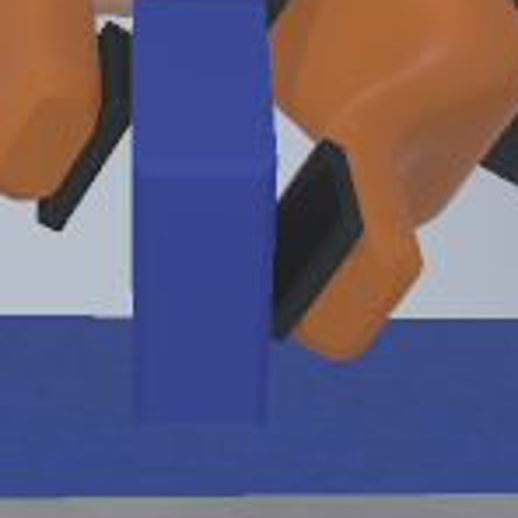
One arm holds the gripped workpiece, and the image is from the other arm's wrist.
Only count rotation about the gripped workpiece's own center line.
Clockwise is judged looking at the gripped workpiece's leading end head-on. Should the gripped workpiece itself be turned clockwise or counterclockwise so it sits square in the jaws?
Clockwise
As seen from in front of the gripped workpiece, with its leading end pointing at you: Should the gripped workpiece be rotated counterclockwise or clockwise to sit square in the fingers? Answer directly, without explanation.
Clockwise
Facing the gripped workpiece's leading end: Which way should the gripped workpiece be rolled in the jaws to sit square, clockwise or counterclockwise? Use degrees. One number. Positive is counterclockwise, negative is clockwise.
-31
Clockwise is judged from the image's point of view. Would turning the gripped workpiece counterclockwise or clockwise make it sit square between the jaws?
Clockwise
